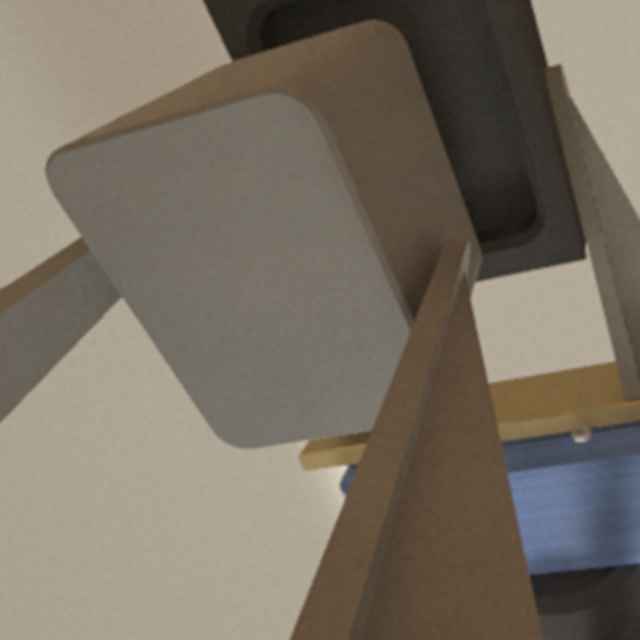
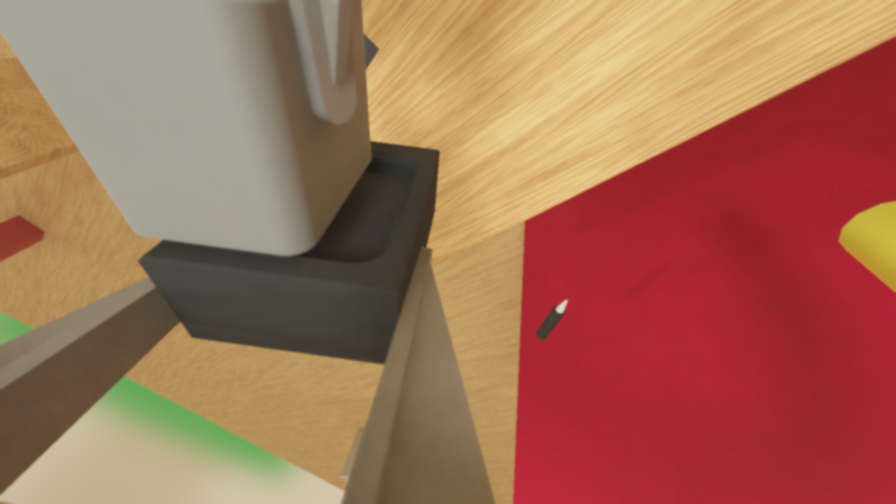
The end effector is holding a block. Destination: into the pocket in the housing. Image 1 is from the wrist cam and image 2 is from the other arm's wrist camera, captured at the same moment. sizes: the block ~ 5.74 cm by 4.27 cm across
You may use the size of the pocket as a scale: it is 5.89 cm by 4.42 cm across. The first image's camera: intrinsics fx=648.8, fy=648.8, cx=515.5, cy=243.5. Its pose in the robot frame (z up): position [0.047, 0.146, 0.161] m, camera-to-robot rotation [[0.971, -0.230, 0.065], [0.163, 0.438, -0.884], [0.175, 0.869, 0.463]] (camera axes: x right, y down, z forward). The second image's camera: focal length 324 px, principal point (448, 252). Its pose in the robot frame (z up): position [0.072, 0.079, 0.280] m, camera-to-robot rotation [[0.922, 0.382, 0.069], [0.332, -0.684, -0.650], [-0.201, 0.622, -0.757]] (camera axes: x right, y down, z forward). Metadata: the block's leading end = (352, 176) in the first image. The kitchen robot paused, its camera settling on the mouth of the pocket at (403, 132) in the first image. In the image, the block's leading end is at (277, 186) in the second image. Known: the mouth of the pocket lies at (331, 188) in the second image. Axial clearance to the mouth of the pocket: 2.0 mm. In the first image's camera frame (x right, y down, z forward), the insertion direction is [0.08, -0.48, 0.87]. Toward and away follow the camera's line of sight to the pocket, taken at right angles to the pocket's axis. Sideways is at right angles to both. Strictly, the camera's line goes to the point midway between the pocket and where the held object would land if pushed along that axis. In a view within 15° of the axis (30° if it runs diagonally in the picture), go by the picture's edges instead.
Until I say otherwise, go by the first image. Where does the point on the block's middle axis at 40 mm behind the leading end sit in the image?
(275, 276)
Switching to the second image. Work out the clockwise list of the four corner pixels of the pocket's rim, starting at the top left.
(194, 236), (302, 143), (417, 158), (376, 261)
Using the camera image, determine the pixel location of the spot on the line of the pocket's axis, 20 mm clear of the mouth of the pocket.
(320, 123)
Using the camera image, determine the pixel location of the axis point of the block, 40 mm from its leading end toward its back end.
(230, 19)
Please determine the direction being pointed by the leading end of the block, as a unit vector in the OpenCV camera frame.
[-0.09, 0.76, 0.65]
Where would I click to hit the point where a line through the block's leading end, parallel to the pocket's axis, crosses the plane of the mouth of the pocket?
(278, 192)
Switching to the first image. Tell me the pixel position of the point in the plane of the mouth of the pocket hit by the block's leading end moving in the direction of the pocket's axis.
(355, 173)
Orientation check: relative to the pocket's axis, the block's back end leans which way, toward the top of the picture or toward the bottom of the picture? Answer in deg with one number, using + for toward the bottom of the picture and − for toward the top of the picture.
0
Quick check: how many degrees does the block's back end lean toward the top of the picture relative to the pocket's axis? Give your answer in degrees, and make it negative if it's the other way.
0
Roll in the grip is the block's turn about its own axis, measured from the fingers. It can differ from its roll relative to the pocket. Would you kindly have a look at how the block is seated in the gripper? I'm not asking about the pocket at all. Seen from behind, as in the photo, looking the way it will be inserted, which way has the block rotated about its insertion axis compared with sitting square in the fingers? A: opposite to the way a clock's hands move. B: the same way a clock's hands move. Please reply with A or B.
A
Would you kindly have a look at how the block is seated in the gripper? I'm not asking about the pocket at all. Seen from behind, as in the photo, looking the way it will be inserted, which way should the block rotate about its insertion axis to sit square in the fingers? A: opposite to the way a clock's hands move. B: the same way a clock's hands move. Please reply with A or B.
B
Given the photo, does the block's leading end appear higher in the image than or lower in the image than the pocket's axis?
Lower
